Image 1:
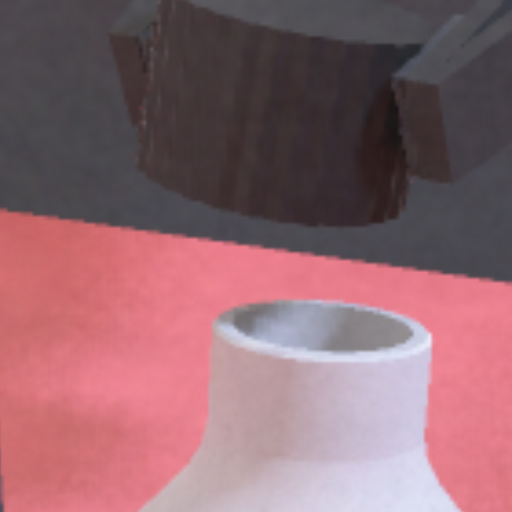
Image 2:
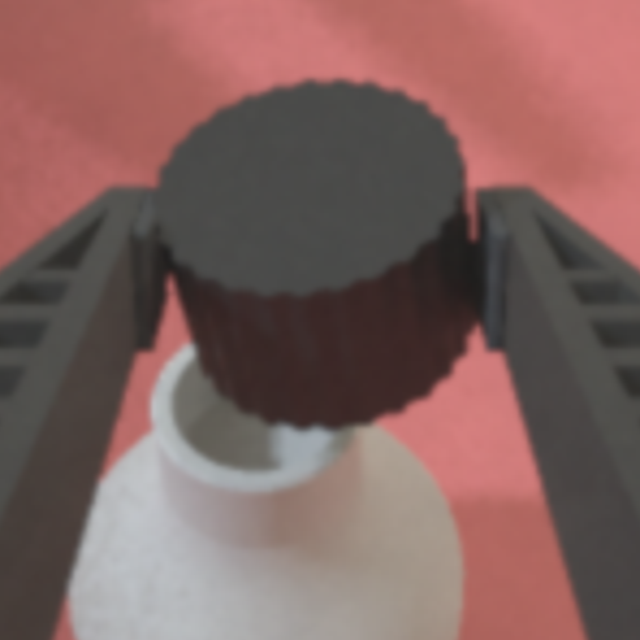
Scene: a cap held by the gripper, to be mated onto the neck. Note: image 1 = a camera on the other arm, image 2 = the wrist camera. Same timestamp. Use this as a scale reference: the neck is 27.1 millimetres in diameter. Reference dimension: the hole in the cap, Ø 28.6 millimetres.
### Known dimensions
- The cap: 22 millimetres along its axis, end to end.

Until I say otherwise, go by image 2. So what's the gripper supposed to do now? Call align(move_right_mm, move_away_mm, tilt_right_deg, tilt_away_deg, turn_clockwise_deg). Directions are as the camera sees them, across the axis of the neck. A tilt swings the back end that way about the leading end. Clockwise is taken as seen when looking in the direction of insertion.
align(-9.4, 1.1, 8, 0, 0)
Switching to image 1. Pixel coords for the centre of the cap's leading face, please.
(270, 181)
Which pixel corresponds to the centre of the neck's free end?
(322, 327)
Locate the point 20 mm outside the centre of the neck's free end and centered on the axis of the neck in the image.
(333, 166)
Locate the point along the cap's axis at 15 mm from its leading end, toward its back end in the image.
(291, 62)
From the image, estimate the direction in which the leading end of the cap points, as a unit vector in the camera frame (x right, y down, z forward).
[-0.19, 0.91, 0.36]
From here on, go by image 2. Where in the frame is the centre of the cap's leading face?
(334, 315)
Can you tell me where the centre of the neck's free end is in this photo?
(258, 398)
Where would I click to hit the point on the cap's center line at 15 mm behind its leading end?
(315, 223)
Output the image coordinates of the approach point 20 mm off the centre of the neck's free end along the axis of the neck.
(252, 290)
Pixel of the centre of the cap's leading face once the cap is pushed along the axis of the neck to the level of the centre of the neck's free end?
(333, 403)
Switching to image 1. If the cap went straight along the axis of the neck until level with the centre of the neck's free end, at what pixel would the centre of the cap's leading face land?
(262, 311)
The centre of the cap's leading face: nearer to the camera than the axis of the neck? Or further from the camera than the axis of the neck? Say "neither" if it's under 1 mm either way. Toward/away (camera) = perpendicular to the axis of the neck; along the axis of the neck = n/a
Further
